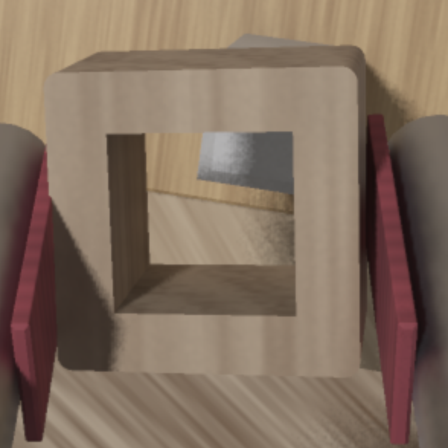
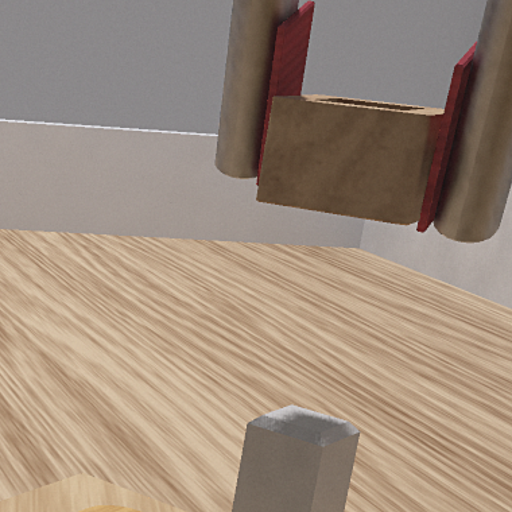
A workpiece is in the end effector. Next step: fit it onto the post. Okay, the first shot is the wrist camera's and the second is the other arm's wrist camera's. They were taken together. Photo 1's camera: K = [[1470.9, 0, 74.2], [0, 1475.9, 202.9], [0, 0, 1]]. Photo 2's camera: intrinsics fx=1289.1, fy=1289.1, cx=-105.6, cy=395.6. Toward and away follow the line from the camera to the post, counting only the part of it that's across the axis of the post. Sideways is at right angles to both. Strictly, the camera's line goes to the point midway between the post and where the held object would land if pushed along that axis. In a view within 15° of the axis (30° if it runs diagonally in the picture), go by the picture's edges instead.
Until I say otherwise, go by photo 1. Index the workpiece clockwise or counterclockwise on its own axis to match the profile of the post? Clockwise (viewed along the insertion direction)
clockwise
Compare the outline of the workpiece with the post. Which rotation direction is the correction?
Clockwise
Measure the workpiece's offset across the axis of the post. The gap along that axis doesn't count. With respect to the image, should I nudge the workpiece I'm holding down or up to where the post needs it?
down
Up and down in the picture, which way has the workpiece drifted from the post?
Up
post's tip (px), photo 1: (264, 130)
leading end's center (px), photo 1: (227, 185)
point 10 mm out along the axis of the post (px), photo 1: (256, 142)
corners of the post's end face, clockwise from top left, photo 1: (223, 77), (318, 90), (304, 184), (210, 170)
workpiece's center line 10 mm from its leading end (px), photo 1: (214, 203)
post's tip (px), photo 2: (305, 418)
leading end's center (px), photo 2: (350, 206)
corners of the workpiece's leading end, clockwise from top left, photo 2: (253, 201), (300, 190), (443, 212), (407, 226)
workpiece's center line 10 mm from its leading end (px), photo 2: (359, 155)
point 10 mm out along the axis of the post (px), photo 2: (314, 371)
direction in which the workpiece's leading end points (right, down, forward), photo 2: [-0.08, 0.95, 0.30]
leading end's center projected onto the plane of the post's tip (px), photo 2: (309, 417)
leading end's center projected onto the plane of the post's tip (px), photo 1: (268, 123)
